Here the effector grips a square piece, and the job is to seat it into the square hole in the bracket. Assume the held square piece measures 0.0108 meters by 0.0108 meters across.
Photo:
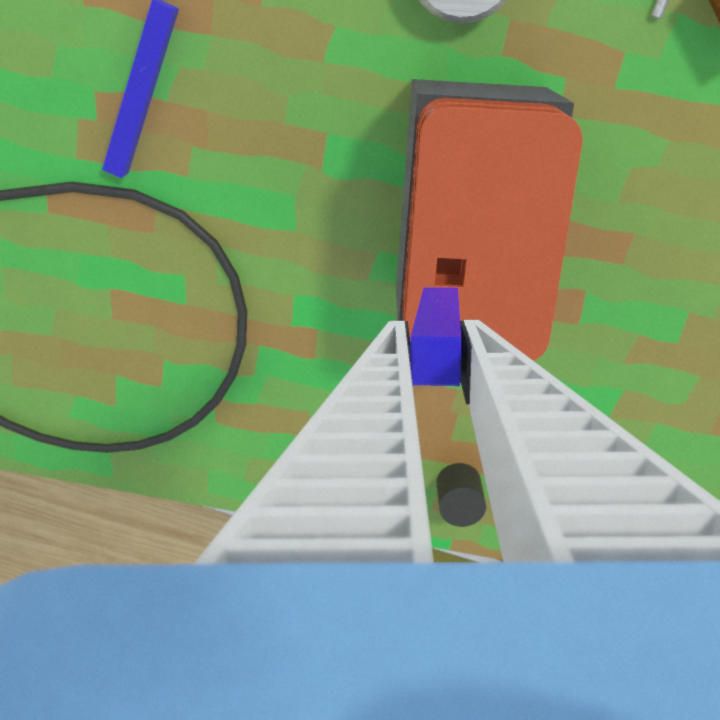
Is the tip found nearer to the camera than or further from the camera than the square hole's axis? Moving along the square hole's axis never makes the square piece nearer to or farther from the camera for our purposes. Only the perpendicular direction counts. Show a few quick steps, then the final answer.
Tip at (440, 303), square hole at (450, 272)
Gap along the axis ≈ 84.7 mm
Pushed straight in, it lands at (426, 232)
Its miss has a component of 44.9 px nearer to the camera
Scale that way ≈ 2.28 px/mm
Offset = 44.9 / 2.28 = 19.7 mm
=> nearer
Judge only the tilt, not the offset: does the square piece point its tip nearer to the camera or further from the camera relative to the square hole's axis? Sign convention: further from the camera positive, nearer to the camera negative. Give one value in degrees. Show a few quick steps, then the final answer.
If it were straight, the square piece would be seen about 21° from end-on
It's seen about 8° from end-on
Its tail end leans 21 - 8 = 13° nearer to the camera, so its tip points further from the camera
=> +13
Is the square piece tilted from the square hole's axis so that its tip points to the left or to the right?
right
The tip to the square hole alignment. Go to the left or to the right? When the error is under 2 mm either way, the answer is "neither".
right
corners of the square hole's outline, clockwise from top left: (437, 257), (466, 259), (463, 287), (434, 285)
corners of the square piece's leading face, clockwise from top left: (425, 288), (455, 289), (455, 318), (425, 318)
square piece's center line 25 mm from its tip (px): (439, 316)
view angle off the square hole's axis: 19 degrees
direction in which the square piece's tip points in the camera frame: [0.11, -0.21, 0.97]
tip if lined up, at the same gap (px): (470, 354)
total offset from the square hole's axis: 20.6 mm
